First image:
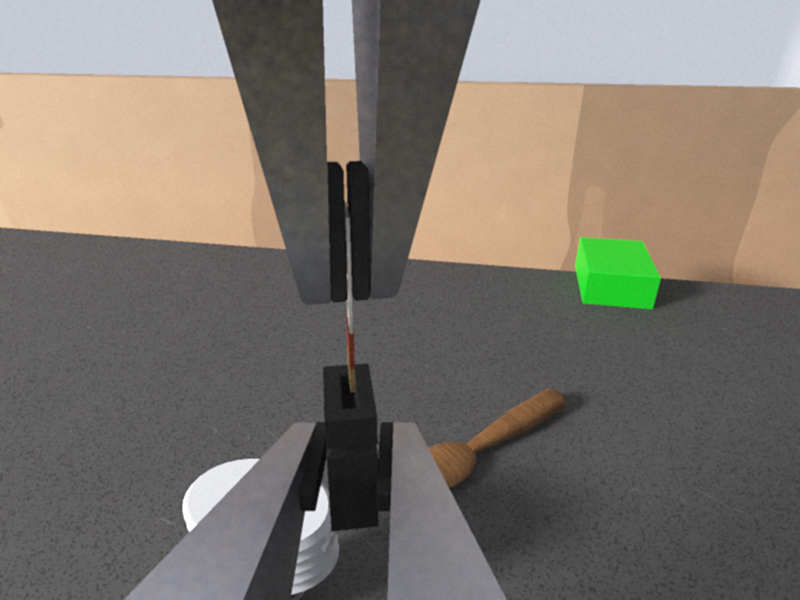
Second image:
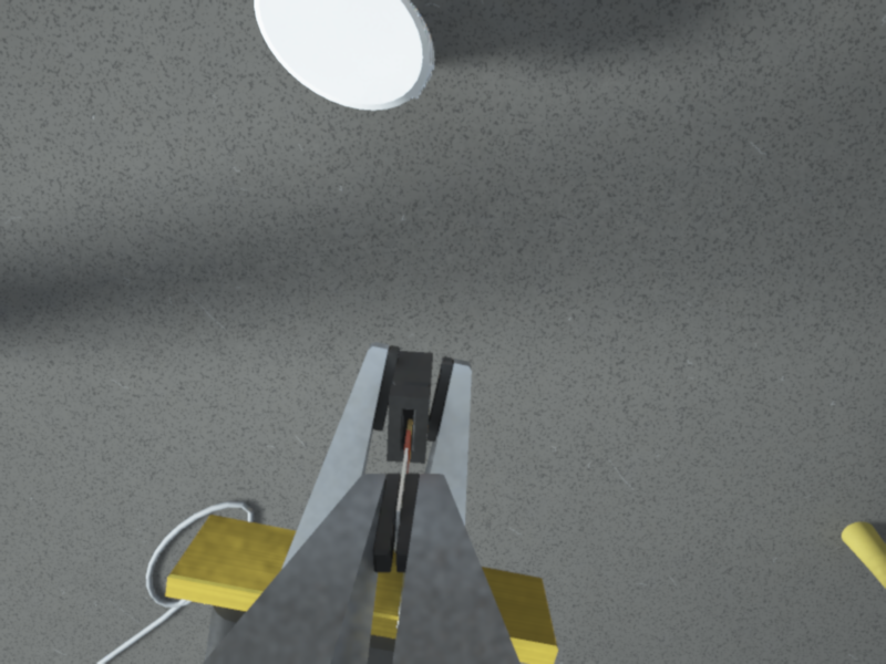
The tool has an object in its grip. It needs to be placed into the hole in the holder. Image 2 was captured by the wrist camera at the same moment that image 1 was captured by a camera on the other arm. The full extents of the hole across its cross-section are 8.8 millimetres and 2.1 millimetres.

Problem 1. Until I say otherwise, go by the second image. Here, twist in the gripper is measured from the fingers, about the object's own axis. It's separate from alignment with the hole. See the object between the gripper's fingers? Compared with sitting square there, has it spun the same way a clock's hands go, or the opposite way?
It has spun the same way as a clock's hands, by 4°.
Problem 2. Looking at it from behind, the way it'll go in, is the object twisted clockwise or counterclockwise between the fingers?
clockwise
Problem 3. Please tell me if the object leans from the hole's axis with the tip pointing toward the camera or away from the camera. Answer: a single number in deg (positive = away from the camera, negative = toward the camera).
0
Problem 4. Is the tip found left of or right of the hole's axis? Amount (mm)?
Right, 0.6 mm
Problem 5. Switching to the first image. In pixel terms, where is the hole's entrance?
(348, 390)
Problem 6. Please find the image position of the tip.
(351, 377)
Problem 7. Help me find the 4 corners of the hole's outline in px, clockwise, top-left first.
(340, 374), (353, 373), (357, 407), (342, 408)
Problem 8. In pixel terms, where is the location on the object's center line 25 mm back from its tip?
(346, 222)
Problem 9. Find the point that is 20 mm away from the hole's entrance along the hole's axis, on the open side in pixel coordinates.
(343, 272)
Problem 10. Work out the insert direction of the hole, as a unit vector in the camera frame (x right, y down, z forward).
[-0.01, 0.90, 0.43]
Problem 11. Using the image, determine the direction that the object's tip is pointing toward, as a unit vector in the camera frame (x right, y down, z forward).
[-0.01, 0.90, 0.43]
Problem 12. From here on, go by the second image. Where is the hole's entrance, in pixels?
(407, 430)
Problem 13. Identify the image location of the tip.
(409, 436)
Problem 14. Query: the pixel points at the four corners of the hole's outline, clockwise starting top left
(403, 409), (414, 410), (411, 450), (401, 449)
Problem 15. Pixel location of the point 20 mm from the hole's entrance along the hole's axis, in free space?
(398, 494)
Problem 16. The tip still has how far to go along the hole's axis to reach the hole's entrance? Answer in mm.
2.2 mm
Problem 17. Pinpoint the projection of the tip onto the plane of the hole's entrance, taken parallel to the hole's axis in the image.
(410, 430)
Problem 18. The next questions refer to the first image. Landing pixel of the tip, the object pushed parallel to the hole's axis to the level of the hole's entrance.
(351, 389)
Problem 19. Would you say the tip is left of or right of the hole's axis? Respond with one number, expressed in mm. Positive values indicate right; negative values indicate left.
0.6
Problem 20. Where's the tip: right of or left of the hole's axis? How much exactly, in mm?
Right, 0.6 mm
